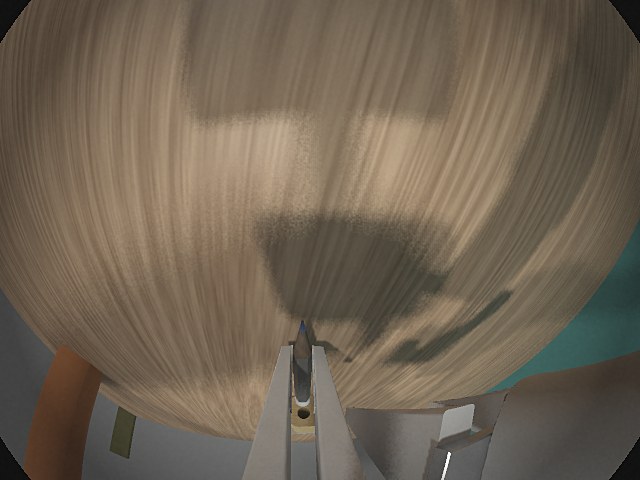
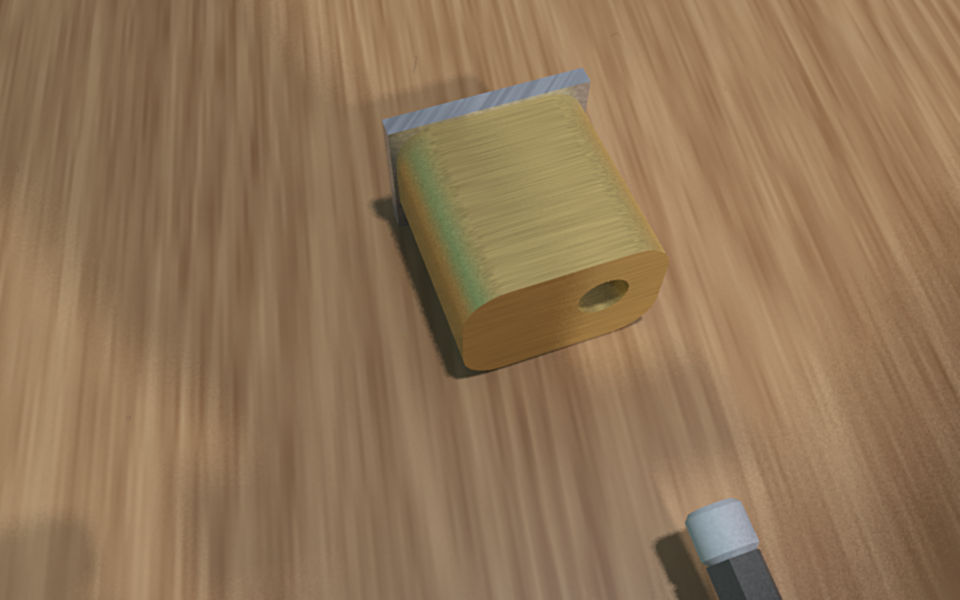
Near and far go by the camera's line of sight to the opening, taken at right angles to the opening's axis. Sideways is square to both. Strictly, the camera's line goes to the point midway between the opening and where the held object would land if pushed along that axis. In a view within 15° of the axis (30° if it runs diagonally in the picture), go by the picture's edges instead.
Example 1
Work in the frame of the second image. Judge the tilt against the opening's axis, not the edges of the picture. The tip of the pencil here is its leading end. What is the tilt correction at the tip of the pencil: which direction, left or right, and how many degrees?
Left, 4°
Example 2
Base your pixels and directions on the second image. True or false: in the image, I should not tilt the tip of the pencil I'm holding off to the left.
False
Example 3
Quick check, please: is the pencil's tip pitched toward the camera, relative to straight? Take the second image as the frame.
Yes
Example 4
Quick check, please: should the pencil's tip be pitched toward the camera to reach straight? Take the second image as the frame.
No
